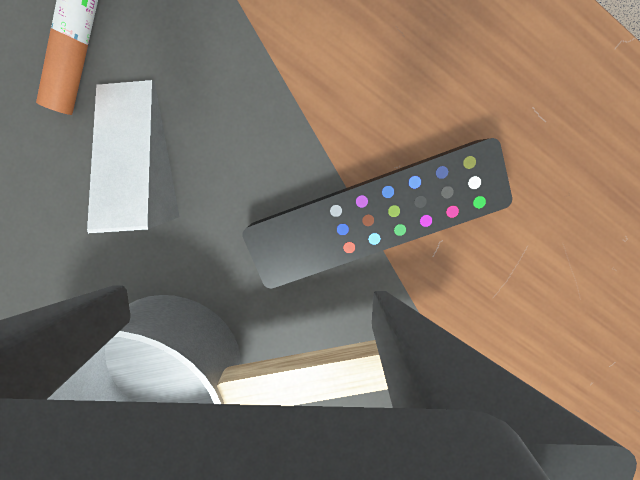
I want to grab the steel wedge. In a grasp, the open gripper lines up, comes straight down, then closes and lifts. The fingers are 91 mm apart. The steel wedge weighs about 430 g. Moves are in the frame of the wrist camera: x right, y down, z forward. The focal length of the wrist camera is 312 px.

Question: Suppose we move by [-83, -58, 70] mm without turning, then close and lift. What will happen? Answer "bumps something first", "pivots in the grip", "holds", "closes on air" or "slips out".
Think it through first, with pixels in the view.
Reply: Open fingertips: [61, 182] and [213, 184]
Their height above the table: 12 mm
Way in: clear.
The fingers overlap it by 19 mm from their tips.
Width at the pads: 33 mm
Once gripped, the pads press on it about 5° from head-on.
Weight: about 430 g
Center of mass: [133, 174], 5 mm horizontally from the middle of where it's gripped
The pads can hold that.
Answer: holds
